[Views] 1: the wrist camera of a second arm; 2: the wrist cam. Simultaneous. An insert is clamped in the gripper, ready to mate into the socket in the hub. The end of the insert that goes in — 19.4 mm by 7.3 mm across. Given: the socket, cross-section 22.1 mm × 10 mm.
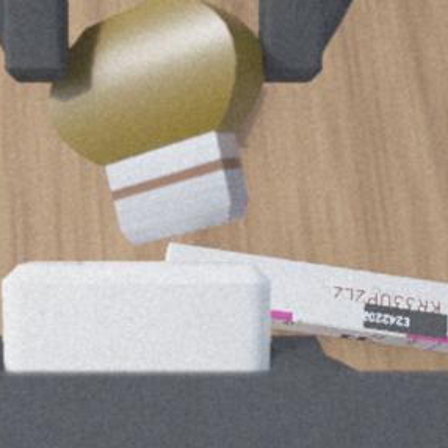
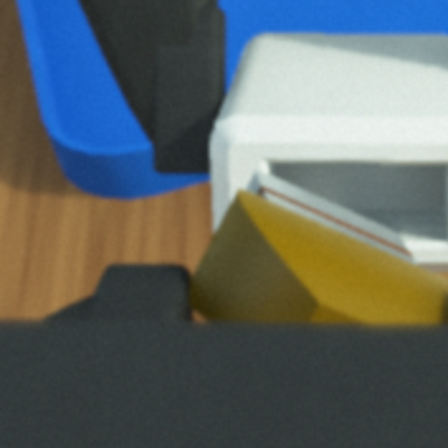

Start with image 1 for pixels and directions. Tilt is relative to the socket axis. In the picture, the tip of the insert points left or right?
right

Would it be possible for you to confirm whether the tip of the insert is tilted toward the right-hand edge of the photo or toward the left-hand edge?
It is tilted toward the right-hand edge.

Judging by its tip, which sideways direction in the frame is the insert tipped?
Right

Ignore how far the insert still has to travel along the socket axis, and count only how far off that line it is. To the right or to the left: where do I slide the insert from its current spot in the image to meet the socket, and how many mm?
To the left, 5.7 mm
